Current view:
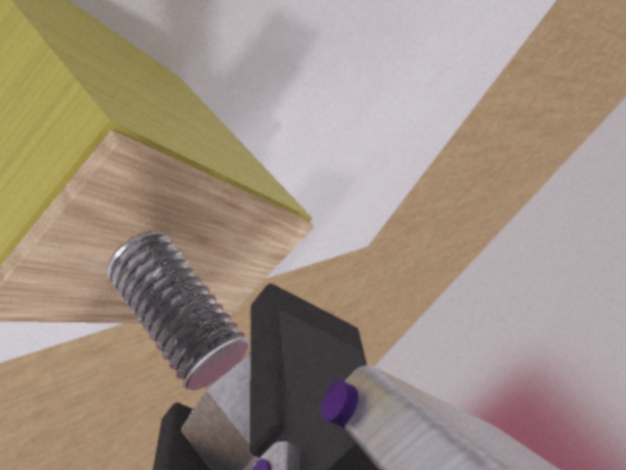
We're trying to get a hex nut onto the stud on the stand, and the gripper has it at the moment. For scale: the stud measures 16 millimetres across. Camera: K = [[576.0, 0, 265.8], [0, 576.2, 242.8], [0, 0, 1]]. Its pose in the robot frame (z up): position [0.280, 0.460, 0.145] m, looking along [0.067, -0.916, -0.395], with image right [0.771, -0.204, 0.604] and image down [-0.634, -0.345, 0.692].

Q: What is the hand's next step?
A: Swing the hex nut's back end 3 deg to the left and 3 deg nearer to the camera, pivoting on its leading end. Move the hex nut 2.3 mm to the left and 1.9 mm further from the camera. Then slide it straight on.

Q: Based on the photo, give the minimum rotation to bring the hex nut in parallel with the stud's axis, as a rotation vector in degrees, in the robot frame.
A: [-3, -2, 0]

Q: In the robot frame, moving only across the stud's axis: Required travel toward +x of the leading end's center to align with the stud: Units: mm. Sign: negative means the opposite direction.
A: -2.5
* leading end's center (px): [242, 377]
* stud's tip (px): [219, 366]
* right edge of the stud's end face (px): [248, 343]
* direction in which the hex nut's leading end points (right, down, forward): [-0.64, -0.69, 0.34]
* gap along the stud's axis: 5.2 mm
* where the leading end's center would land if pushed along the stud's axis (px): [226, 357]
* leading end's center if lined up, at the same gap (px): [234, 387]
